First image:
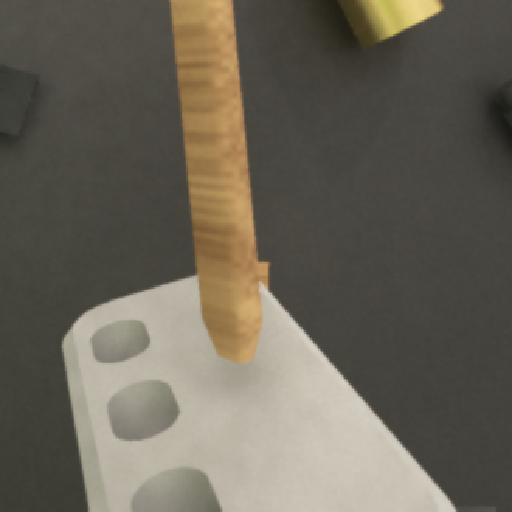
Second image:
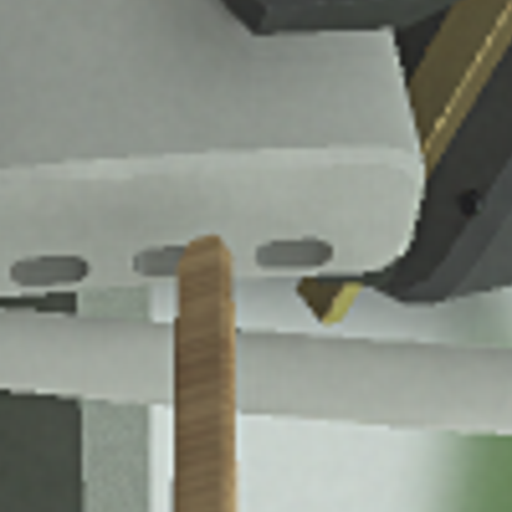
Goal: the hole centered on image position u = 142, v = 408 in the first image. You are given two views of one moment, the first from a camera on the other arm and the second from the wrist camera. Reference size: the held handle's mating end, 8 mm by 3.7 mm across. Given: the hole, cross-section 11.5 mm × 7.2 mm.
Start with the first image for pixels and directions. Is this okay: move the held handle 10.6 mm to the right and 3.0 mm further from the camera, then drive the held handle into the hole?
Not yet. That move goes the wrong way. Swing the held handle's tail end 5.2° to the left and 5.4° nearer to the camera, pivoting on its leading end. Twist it 25.7° clockwise, as seen from its tail end. Shift the held handle 10.6 mm to the left and 3.0 mm further from the camera. Then guide it straight in.

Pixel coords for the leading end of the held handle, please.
(235, 355)

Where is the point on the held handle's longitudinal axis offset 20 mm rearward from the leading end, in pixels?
(217, 169)

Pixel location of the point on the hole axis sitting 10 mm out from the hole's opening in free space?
(124, 322)

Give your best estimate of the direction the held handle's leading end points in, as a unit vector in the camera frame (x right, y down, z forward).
[0.09, 1.00, 0.03]

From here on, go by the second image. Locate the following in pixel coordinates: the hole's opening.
(171, 261)

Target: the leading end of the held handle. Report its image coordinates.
(204, 242)

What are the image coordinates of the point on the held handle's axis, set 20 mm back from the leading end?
(204, 357)

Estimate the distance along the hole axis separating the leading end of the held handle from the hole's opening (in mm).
4.7

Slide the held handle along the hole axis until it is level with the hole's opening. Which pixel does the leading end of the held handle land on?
(201, 215)

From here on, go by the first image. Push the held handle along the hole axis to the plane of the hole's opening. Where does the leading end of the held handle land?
(242, 395)

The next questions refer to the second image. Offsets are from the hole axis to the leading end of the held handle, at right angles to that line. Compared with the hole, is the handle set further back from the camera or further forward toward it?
Further forward
